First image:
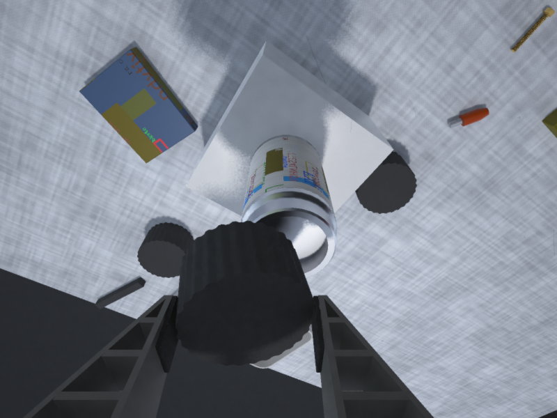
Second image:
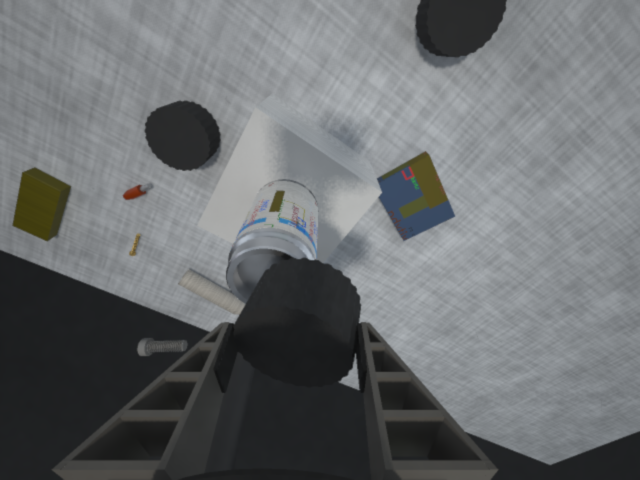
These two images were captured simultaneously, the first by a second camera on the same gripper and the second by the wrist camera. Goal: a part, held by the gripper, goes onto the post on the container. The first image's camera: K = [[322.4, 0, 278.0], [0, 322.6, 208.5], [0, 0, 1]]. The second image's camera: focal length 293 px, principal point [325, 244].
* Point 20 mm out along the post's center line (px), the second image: [262, 308]
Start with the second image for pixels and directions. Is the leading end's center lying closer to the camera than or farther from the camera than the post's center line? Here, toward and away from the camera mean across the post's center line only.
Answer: Closer
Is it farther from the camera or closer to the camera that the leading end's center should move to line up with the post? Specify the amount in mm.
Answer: Farther, 4.6 mm
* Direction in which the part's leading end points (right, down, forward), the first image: [-0.19, -0.53, 0.82]
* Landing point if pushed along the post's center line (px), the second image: [310, 281]
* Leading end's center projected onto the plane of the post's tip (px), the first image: [243, 248]
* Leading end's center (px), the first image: [240, 268]
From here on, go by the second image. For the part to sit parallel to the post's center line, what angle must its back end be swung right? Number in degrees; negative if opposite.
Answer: 10.7
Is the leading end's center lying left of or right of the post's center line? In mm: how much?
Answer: Right, 22.5 mm
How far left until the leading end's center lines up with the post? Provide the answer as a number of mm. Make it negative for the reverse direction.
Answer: 22.5
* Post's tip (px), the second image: [268, 282]
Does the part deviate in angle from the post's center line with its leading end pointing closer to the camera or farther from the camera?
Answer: Closer
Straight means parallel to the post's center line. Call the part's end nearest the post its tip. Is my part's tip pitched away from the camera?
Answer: No.
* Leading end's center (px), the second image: [308, 299]
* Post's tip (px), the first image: [289, 248]
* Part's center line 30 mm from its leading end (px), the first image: [248, 321]
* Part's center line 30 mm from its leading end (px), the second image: [292, 348]
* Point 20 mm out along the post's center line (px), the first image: [290, 277]
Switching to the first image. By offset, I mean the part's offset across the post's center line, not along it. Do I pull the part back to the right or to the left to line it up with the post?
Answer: right
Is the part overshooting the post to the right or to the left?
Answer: left
